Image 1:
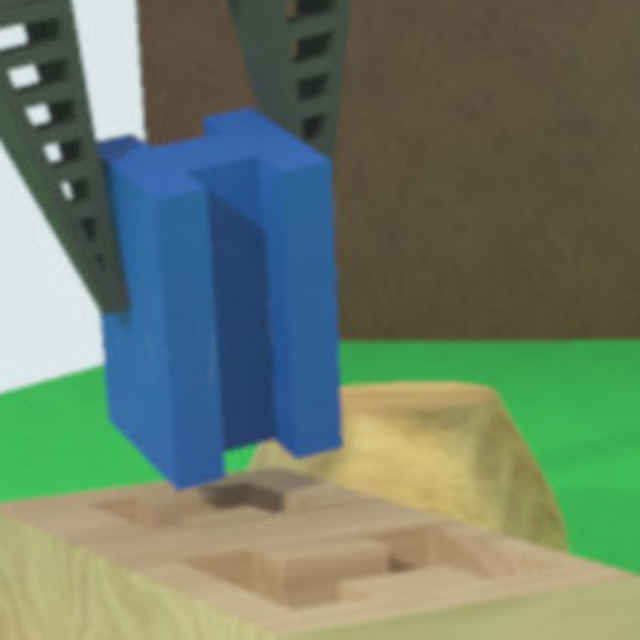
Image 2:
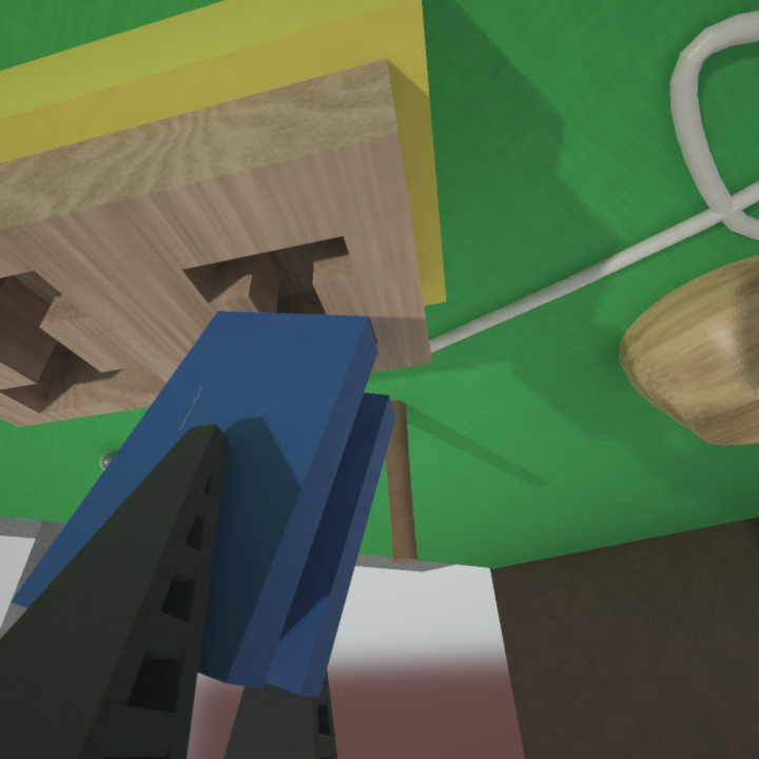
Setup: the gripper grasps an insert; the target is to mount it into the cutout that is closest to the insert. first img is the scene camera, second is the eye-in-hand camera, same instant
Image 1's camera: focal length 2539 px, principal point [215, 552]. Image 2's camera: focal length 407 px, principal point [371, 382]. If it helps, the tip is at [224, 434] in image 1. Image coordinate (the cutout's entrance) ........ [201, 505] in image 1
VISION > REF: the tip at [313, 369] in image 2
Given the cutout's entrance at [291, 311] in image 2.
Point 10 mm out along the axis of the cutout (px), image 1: [198, 457]
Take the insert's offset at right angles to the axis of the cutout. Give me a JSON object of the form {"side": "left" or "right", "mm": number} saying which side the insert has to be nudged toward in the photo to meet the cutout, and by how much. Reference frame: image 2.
{"side": "left", "mm": 6.4}
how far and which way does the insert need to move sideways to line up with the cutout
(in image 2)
6.4 mm left
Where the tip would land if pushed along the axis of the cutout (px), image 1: [228, 497]
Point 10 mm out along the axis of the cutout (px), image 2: [289, 342]
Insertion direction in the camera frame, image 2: [-0.04, -0.84, 0.55]
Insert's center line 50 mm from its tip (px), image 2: [218, 579]
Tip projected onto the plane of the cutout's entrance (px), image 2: [315, 328]
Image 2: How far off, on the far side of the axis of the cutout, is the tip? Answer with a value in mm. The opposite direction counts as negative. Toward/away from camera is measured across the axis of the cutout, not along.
5.6
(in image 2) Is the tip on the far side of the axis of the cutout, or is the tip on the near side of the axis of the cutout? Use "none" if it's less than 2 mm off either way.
Far side
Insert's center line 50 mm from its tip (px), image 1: [208, 208]
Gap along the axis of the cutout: 13.4 mm
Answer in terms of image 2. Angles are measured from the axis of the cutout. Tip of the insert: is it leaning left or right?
Right.
